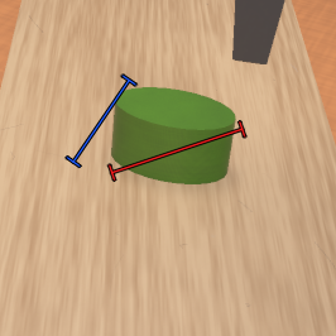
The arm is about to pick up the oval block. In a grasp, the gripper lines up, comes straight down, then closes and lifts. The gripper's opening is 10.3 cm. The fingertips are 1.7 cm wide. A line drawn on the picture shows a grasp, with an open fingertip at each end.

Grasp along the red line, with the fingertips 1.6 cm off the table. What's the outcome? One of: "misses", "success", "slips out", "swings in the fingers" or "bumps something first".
success
